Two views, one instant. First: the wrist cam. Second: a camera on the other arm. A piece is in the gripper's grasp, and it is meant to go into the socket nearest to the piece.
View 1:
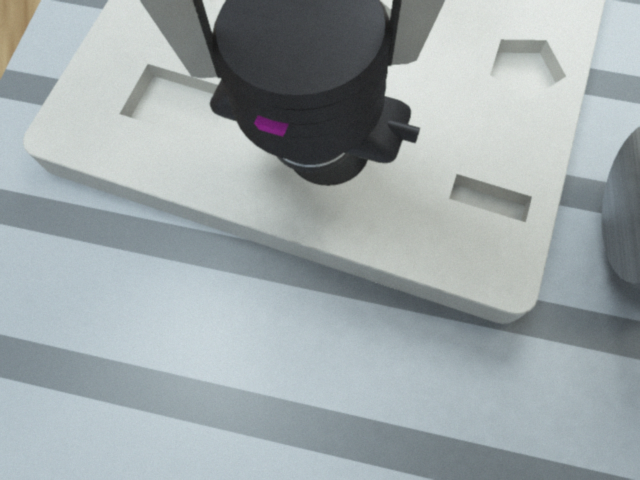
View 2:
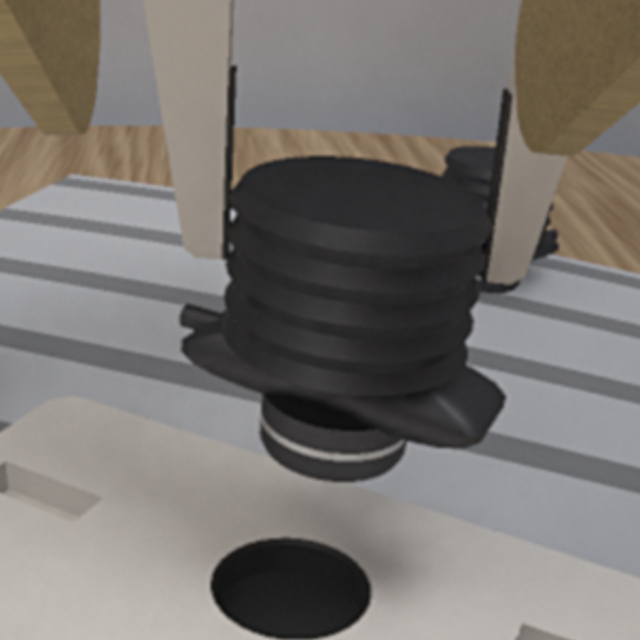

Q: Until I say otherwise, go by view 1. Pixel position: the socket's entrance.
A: [328, 147]
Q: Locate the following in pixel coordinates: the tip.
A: [312, 136]
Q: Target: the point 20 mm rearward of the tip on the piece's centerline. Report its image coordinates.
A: [308, 98]
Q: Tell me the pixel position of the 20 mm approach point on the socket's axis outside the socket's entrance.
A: [327, 117]
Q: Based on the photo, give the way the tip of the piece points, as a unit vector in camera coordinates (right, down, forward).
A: [0.03, 0.36, 0.93]
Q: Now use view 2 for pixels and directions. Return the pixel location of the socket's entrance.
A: [291, 586]
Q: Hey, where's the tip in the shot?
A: [332, 442]
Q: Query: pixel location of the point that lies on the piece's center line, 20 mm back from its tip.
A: [344, 346]
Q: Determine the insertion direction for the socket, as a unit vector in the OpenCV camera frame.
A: [-0.05, 0.83, 0.55]
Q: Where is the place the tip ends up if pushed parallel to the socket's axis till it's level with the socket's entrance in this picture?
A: [320, 554]
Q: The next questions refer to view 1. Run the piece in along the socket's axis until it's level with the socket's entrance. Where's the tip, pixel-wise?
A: [315, 174]
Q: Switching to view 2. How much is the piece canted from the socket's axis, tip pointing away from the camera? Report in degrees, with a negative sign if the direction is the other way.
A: 1
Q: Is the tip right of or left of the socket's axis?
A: right
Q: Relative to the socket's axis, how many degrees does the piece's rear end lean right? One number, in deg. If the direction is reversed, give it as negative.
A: 1
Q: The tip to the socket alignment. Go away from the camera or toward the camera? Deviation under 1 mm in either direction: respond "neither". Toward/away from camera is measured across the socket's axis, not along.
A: toward
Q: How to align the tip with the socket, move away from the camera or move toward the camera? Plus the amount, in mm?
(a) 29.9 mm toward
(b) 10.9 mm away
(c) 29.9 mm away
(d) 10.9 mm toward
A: d
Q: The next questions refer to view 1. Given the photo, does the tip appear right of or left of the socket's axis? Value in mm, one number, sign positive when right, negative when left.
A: -5.1
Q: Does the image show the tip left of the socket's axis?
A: yes
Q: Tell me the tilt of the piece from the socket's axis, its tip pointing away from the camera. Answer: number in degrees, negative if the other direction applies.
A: -1
